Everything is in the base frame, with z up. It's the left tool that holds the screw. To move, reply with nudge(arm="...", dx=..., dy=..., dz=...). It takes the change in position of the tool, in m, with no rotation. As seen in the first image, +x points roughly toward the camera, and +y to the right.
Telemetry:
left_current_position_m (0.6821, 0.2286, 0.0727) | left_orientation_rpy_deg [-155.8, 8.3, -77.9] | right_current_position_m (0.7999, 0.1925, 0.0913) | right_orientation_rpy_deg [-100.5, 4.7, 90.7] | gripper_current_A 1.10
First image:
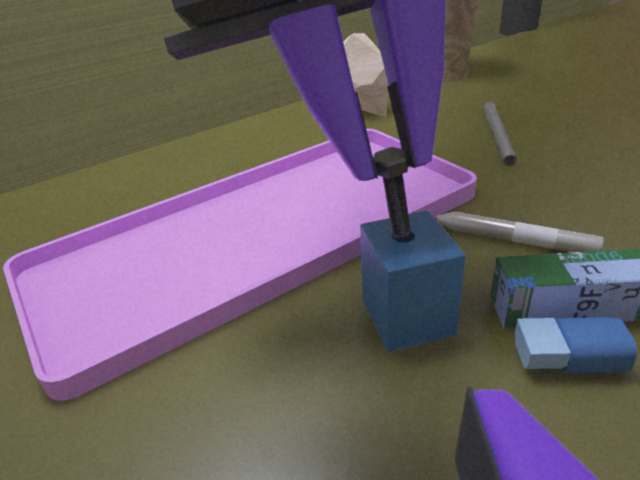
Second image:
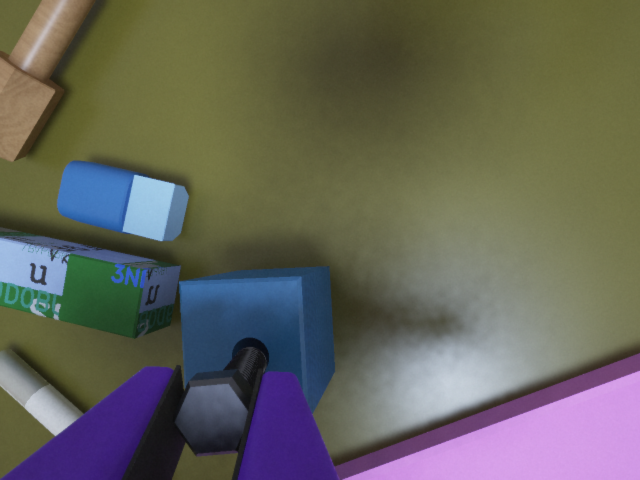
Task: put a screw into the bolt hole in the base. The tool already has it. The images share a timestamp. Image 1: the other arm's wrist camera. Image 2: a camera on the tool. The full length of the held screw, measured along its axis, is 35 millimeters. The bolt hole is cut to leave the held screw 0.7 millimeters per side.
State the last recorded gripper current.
1.10 A
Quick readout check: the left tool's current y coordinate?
0.2286
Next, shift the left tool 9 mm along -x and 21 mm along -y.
nudge(arm="left", dx=-0.0090, dy=-0.0210, dz=0.0000)
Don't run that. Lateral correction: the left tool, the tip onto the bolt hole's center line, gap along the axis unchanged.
nudge(arm="left", dx=0.0009, dy=0.0009, dz=0.0000)
